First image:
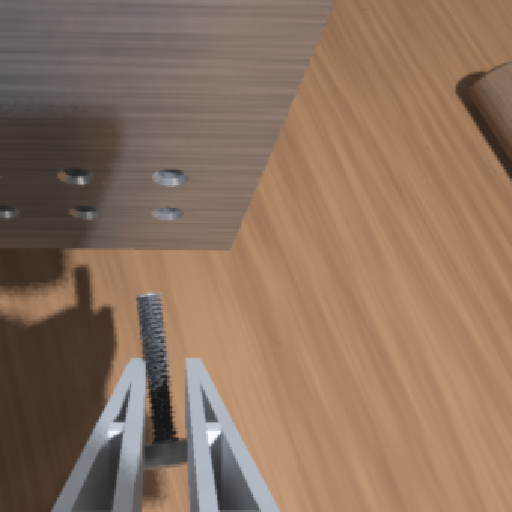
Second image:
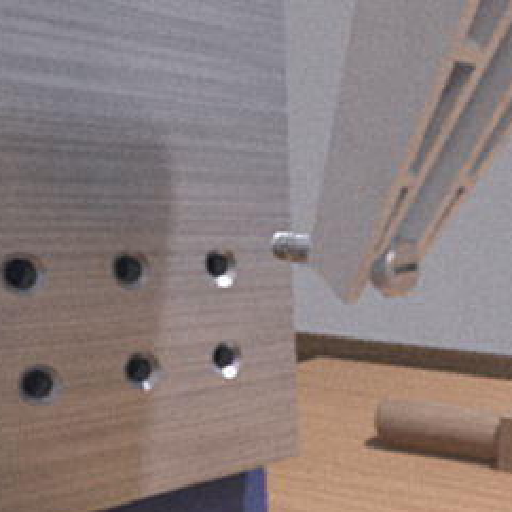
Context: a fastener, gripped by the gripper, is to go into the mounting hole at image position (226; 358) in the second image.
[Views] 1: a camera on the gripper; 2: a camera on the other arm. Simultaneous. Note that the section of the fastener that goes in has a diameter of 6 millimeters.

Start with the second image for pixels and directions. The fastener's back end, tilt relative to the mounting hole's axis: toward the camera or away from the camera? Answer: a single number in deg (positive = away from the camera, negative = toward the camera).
8
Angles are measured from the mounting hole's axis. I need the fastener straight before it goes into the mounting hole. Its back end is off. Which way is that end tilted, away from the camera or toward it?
Away from the camera.
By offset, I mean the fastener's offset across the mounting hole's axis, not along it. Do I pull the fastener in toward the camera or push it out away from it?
Push it out away from the camera, 12.2 mm.
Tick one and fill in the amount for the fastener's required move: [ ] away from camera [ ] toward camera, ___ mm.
Away from camera, 12.2 mm
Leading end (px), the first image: (148, 295)
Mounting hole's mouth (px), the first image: (167, 213)
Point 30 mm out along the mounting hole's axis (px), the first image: (167, 316)
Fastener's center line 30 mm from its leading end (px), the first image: (165, 441)
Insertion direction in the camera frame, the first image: [0.00, -0.92, 0.39]
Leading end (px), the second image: (280, 246)
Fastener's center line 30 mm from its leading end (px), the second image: (387, 265)
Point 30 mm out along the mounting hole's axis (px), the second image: (297, 377)
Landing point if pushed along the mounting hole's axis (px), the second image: (200, 238)
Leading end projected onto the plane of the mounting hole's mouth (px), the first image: (149, 164)
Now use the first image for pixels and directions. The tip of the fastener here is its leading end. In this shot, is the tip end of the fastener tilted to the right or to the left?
It's tilted to the left.
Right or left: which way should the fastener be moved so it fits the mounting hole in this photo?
right
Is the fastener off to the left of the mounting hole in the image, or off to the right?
It's off to the left.
